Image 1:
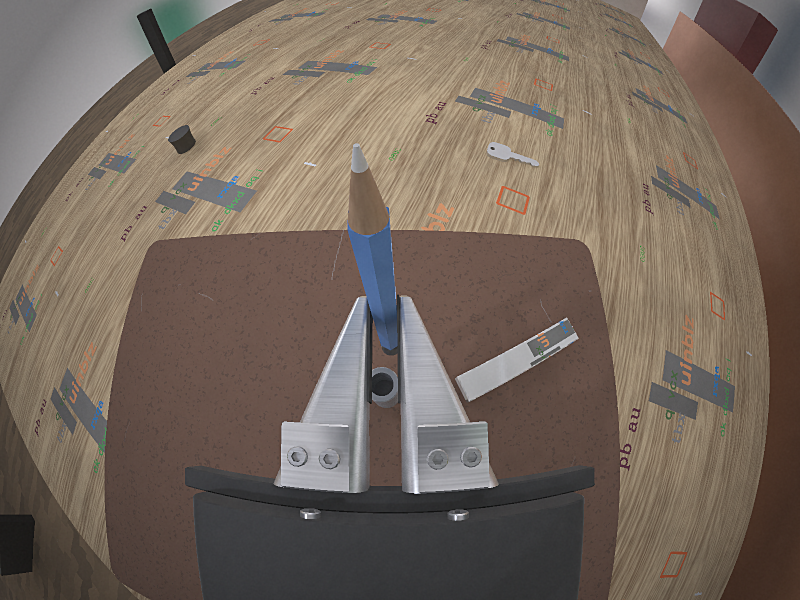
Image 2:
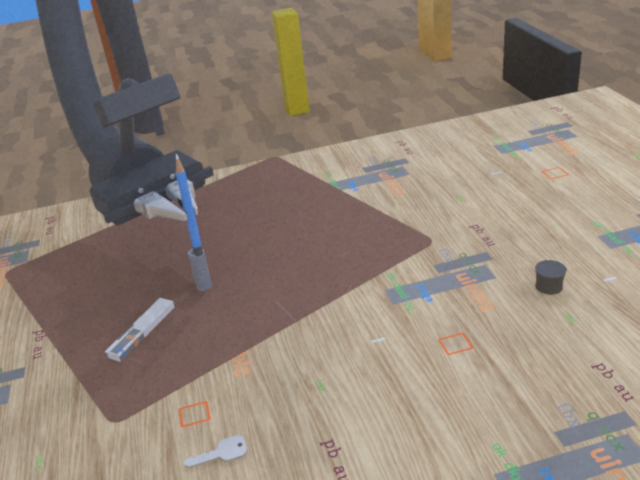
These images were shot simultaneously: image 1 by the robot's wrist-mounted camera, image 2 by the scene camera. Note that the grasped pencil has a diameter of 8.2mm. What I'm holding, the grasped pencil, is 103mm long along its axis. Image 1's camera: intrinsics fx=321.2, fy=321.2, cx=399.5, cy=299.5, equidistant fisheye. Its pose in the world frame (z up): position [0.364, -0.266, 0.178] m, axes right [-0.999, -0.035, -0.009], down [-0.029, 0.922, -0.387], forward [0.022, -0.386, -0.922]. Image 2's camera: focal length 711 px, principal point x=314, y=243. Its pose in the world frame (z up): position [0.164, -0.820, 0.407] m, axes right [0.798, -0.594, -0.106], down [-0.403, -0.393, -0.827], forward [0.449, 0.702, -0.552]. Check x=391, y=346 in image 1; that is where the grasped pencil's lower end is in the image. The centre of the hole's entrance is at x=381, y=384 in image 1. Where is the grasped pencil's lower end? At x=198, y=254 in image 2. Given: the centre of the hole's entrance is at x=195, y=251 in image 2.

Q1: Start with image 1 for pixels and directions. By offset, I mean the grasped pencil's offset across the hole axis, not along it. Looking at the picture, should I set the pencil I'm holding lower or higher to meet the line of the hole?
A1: lower
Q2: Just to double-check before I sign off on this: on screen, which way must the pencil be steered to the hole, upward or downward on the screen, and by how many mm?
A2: Downward, 15 mm
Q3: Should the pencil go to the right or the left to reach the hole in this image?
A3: The left
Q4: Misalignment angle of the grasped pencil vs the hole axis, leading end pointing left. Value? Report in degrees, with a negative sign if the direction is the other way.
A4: -1
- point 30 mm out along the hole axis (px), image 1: x=375, y=372
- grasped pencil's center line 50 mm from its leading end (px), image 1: x=382, y=300
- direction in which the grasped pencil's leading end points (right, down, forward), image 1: [0.02, 0.39, 0.92]
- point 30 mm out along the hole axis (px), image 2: x=189, y=224
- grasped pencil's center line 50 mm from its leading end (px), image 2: x=188, y=207
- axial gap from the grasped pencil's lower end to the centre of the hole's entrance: 6 mm
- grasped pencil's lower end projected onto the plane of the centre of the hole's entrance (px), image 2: x=200, y=259
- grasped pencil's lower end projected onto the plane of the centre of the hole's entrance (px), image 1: x=391, y=350
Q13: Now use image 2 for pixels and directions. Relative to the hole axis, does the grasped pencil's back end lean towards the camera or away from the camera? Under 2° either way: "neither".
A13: neither
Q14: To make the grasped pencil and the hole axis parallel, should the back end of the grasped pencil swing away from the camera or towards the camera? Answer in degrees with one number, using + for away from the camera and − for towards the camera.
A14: 0
